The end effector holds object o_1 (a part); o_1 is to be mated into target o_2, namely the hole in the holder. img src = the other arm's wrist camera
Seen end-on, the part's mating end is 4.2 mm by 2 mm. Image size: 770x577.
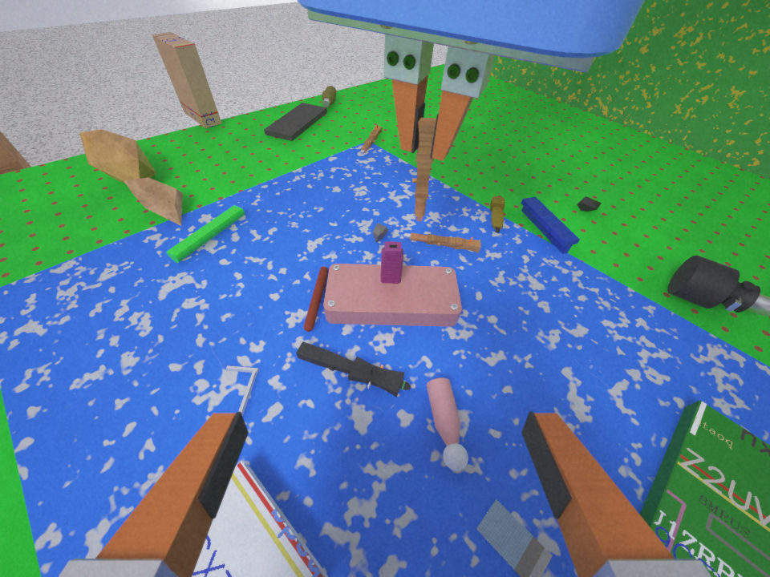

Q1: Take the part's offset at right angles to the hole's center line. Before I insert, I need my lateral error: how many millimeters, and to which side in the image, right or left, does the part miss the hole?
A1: 15 mm, right
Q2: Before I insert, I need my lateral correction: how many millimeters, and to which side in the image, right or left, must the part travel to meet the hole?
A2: 15 mm, left
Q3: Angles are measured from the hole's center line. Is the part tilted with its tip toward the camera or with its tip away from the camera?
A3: It's tilted 5° with its tip away from the camera.
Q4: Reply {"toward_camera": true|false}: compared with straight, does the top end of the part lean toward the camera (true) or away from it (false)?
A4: {"toward_camera": true}
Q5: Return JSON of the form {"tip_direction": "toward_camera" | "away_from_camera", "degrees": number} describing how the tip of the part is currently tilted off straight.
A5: {"tip_direction": "away_from_camera", "degrees": 5}
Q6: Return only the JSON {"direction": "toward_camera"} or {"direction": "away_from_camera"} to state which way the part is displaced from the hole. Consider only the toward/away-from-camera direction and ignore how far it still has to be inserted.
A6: {"direction": "away_from_camera"}
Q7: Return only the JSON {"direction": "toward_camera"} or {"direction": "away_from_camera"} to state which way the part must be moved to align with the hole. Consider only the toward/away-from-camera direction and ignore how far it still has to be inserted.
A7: {"direction": "toward_camera"}
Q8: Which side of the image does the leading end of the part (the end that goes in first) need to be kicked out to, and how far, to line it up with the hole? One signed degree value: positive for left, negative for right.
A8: 3°
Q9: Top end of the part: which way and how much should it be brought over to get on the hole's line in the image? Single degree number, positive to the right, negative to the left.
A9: 3°
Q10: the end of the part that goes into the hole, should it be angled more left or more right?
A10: left
